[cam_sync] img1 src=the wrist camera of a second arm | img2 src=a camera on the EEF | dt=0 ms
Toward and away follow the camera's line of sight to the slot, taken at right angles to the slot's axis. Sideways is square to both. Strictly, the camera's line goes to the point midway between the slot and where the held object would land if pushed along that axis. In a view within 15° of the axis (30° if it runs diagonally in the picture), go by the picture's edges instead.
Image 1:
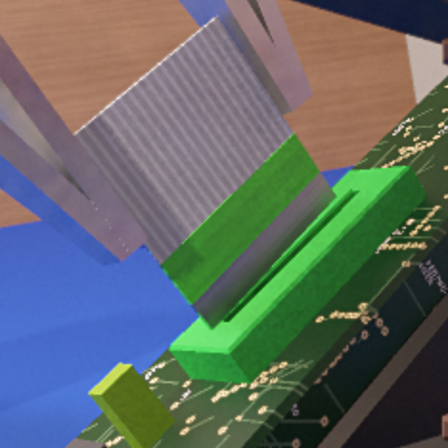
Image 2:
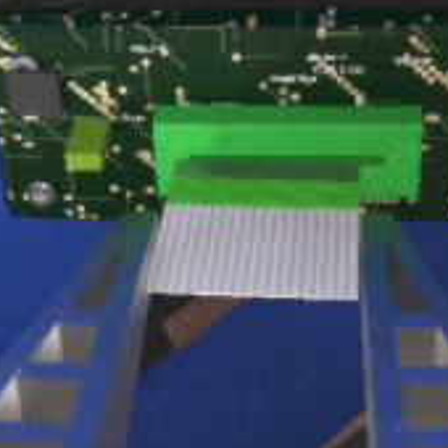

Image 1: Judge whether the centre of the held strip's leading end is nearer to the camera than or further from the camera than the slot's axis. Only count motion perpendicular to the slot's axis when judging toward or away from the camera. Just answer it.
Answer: nearer

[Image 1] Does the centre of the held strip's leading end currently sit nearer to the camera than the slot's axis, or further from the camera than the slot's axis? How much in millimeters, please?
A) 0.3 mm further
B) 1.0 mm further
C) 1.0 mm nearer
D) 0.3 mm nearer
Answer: C

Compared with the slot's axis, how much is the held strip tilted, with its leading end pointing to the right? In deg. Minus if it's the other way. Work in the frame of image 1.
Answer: 2

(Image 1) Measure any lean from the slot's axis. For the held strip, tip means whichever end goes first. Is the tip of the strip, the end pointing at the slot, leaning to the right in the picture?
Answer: Yes

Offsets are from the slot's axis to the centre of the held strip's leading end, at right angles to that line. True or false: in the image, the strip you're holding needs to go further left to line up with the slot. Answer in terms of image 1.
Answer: False

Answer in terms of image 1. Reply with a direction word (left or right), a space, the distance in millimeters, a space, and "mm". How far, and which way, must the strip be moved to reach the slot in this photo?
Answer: right 2.4 mm
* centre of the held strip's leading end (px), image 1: (276, 260)
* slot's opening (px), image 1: (294, 250)
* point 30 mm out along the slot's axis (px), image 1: (156, 37)
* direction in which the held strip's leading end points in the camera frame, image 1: [0.43, 0.76, 0.48]
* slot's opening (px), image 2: (287, 163)
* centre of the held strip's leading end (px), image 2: (267, 163)
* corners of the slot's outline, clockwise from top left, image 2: (191, 157), (384, 157), (383, 169), (191, 168)
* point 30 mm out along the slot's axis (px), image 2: (282, 314)
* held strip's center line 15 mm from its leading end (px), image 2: (258, 233)
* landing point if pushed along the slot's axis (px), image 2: (268, 161)
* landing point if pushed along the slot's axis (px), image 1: (279, 264)

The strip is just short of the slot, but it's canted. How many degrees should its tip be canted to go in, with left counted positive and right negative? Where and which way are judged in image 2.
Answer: +2°
